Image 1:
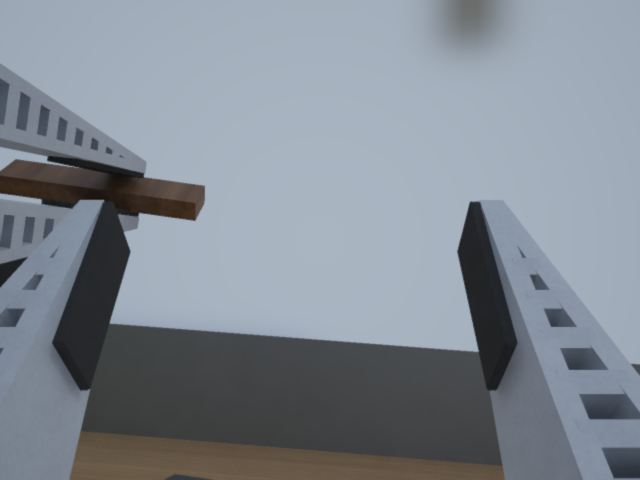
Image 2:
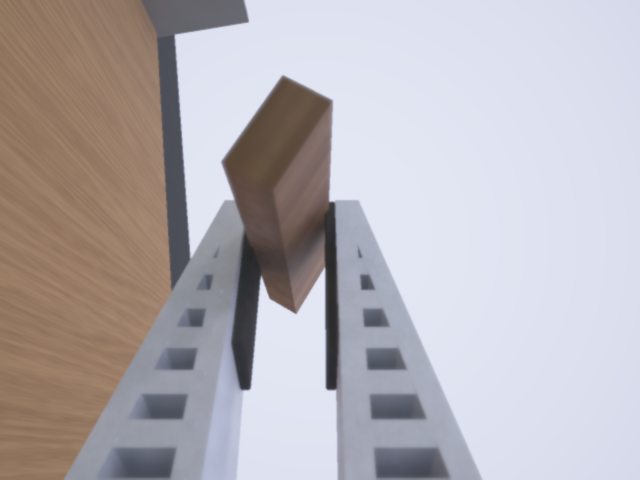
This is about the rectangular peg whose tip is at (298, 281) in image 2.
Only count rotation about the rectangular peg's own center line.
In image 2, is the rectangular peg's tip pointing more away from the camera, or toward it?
Away

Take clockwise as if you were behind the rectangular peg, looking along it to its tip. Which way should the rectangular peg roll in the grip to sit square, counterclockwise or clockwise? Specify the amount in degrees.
Counterclockwise, 30 degrees

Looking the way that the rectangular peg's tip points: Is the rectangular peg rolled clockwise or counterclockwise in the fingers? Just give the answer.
Clockwise

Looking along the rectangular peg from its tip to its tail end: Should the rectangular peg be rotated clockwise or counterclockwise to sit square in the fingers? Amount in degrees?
Clockwise, 30 degrees

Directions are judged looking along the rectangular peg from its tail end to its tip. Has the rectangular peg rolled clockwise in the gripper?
Yes
